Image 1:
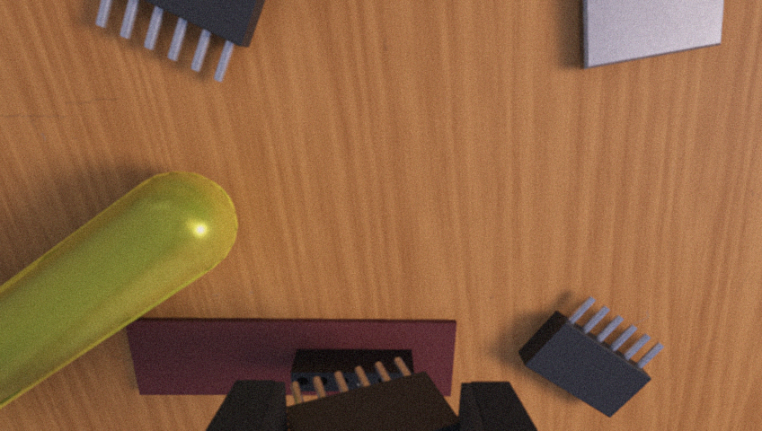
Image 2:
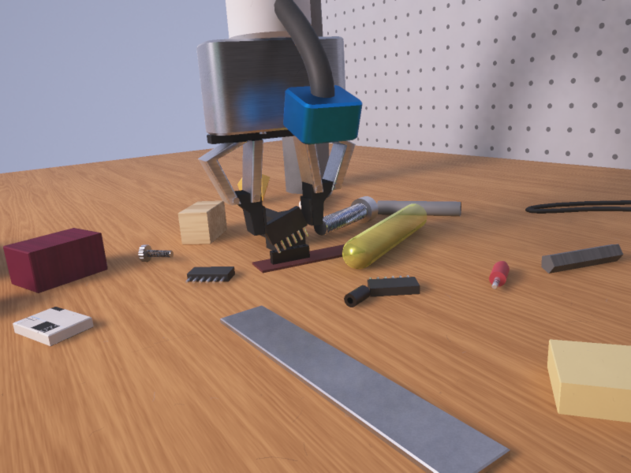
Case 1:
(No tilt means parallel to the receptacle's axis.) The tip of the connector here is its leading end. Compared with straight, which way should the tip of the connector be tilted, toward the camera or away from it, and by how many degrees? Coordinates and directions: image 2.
Toward the camera, 7°

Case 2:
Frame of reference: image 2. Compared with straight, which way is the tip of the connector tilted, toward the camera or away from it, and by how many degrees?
Away from the camera, 7°

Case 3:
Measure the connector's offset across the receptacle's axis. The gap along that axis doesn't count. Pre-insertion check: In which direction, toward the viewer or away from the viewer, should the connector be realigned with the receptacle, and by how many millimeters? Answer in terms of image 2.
Away from the viewer, 6.2 mm

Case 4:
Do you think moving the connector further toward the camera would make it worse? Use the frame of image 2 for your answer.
Yes

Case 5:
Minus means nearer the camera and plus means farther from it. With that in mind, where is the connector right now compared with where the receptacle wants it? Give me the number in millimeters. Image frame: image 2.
-6.2 mm

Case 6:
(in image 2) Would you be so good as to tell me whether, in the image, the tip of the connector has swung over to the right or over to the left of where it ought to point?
It has swung 19° over to the right.

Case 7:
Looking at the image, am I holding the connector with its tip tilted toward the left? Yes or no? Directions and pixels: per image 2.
No

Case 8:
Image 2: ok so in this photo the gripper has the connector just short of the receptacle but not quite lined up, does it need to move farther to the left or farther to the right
farther to the left
